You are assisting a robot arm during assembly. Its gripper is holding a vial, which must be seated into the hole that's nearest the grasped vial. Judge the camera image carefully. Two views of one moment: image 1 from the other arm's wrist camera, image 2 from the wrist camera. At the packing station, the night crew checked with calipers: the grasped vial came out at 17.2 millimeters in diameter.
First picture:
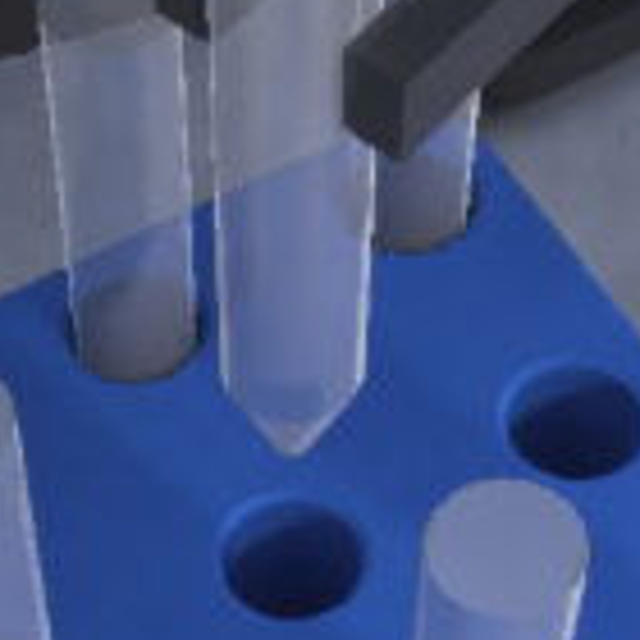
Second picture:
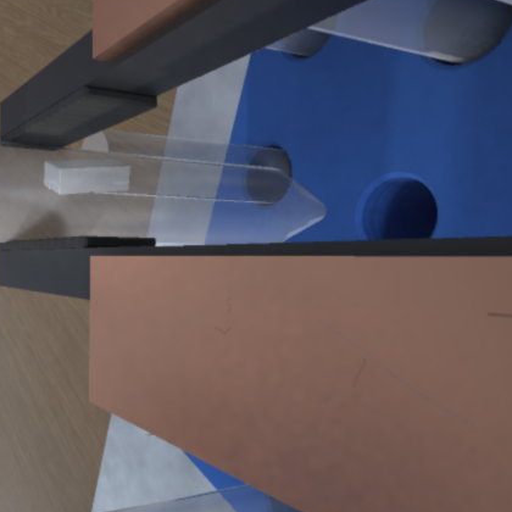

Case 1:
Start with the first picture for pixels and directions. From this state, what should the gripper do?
It's lined up and straight, so slide it straight in.
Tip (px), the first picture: (291, 441)
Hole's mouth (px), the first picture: (291, 555)
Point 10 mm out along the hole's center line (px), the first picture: (291, 512)
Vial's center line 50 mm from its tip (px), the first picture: (294, 162)
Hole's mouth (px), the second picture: (394, 215)
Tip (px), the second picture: (317, 211)
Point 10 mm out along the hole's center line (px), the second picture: (365, 214)
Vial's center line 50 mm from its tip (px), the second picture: (126, 199)
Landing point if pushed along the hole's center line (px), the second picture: (394, 215)
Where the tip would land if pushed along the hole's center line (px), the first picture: (290, 554)

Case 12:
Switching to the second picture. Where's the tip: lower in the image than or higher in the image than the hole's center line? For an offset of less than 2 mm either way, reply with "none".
none

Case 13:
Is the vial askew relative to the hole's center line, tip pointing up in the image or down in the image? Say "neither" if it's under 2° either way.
neither

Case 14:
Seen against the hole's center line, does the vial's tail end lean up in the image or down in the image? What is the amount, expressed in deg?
0°

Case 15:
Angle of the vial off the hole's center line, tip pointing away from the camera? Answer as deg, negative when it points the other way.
0
